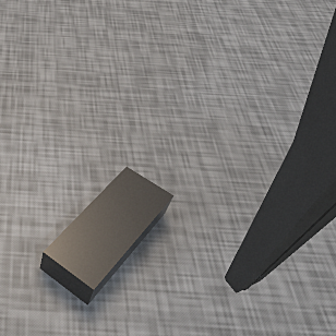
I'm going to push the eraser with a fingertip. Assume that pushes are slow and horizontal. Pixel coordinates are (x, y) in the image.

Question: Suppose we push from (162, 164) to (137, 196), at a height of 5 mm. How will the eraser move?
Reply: It slides along with almost no turn.
